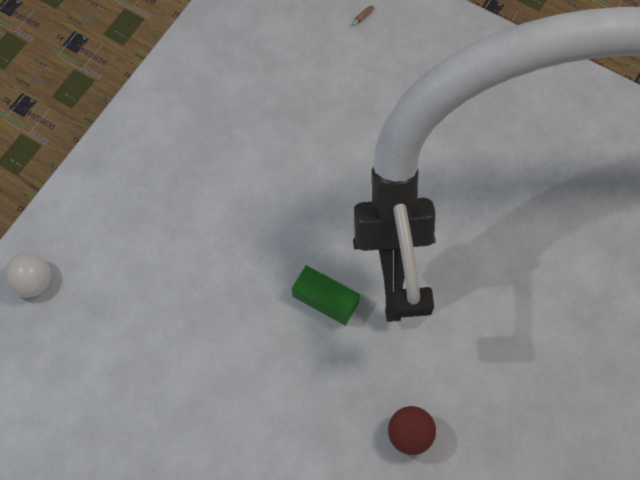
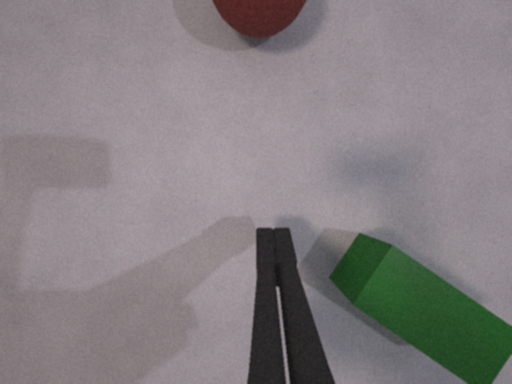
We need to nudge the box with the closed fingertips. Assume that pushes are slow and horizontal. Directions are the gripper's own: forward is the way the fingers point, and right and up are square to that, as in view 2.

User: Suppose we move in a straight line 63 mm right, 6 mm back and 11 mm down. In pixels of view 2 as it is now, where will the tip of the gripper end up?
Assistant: (389, 264)

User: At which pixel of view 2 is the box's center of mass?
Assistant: (412, 302)

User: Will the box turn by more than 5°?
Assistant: Yes.

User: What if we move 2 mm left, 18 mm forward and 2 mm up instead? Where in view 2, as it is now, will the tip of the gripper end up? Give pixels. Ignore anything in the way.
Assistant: (267, 217)

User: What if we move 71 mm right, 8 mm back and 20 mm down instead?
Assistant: (401, 277)
